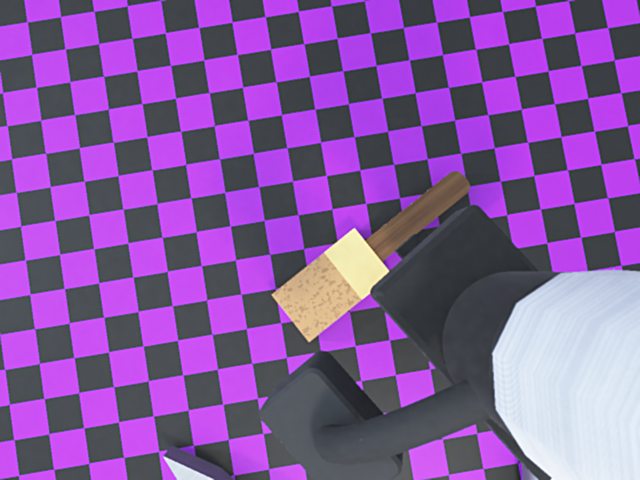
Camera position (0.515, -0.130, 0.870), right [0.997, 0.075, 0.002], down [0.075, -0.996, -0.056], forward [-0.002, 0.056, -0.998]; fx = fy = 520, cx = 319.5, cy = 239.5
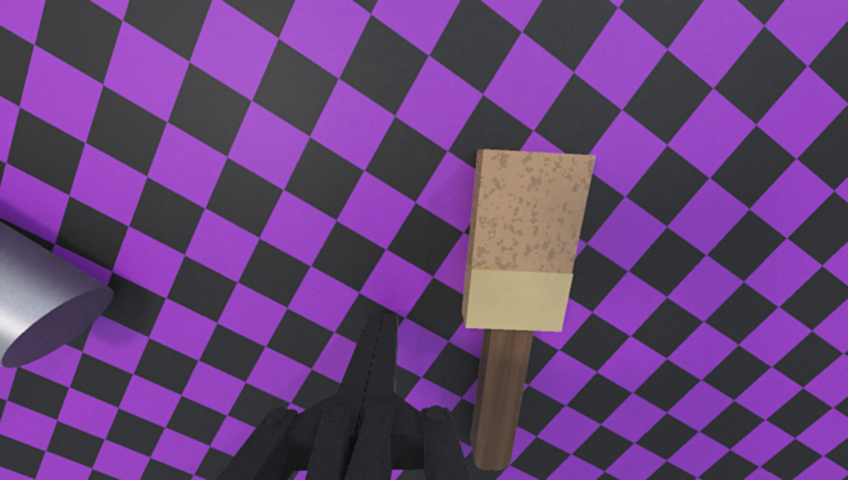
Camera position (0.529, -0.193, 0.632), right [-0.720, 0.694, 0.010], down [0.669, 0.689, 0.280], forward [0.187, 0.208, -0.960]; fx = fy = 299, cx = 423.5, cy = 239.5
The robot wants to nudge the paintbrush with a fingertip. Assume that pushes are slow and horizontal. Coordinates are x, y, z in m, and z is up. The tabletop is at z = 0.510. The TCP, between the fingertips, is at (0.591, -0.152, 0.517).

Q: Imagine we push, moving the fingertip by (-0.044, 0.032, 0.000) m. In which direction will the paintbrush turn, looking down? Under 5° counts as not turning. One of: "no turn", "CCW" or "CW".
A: no turn
